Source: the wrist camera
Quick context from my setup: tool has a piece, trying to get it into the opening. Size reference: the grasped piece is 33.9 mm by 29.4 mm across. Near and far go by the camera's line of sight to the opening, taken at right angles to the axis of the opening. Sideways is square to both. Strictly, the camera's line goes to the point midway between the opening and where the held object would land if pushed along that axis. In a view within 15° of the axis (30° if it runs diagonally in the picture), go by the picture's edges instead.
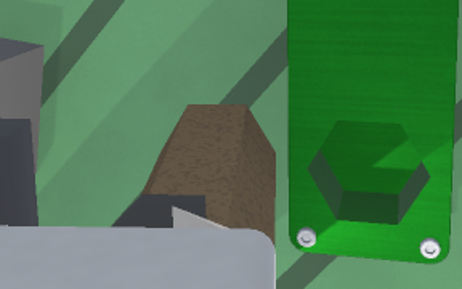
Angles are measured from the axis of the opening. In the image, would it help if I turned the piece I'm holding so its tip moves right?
Yes
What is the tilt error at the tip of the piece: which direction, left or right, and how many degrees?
Left, 10°
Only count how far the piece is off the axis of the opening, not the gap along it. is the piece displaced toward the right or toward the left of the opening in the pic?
toward the left
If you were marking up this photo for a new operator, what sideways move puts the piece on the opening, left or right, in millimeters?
Right, 41 mm
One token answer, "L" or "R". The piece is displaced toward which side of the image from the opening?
L
